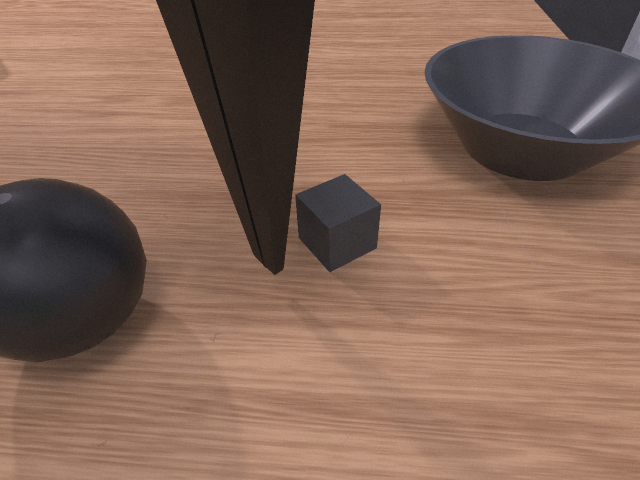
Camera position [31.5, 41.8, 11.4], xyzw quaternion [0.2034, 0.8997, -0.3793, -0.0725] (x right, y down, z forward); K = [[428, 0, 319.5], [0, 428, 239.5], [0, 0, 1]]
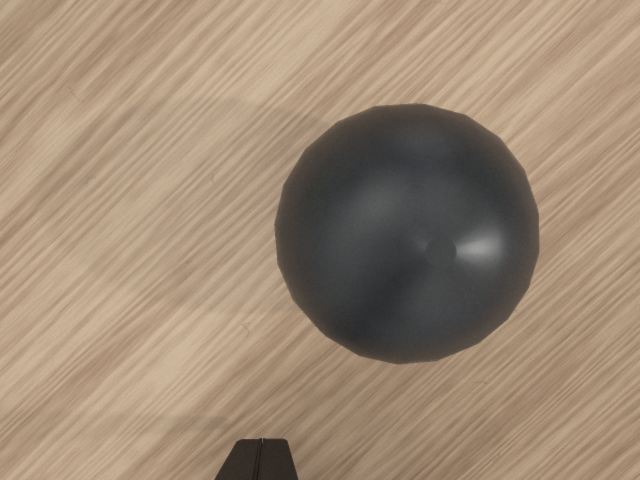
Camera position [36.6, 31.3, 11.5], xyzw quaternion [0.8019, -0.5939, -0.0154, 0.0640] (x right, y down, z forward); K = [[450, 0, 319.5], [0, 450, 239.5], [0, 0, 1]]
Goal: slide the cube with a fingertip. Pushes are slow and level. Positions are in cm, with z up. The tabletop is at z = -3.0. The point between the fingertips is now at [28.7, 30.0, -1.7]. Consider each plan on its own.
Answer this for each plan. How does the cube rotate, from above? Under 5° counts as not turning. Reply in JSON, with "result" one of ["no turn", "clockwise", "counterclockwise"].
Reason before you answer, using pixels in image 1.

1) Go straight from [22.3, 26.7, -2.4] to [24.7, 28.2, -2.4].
Center of mass: [337, 222]
Path: [363, 191] to [334, 223]
Looking along the push, its line passes 0.5 cm right of the center of mass.
Pushing on the right turns it counterclockwise.
Answer: {"result": "counterclockwise"}

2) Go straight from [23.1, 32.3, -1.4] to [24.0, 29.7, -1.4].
Center of mass: [337, 222]
Path: [413, 253] to [363, 221]
Looking along the push, its line passes 0.7 cm right of the center of mass.
Pushing on the right turns it counterclockwise.
Answer: {"result": "counterclockwise"}

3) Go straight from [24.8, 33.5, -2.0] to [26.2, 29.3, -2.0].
Center of mass: [337, 222]
Path: [394, 298] to [316, 241]
Looking along the push, its line passes 1.3 cm left of the center of mass.
Pushing on the left turns it clockwise.
Answer: {"result": "clockwise"}

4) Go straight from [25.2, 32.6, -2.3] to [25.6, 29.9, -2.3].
Center of mass: [337, 222]
Path: [371, 288] to [334, 249]
Looking along the push, its line passes 0.8 cm left of the center of mass.
Pushing on the left turns it clockwise.
Answer: {"result": "clockwise"}

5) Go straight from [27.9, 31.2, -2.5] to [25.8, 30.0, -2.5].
Center of mass: [337, 222]
Path: [297, 290] to [331, 255]
Looking along the push, its line passes 0.5 cm right of the center of mass.
Pushing on the right turns it counterclockwise.
Answer: {"result": "counterclockwise"}

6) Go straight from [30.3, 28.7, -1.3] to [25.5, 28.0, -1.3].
Center of mass: [337, 222]
Path: [219, 251] to [318, 208]
Looking along the push, its line passes 1.0 cm left of the center of mass.
Pushing on the left turns it clockwise.
Answer: {"result": "clockwise"}
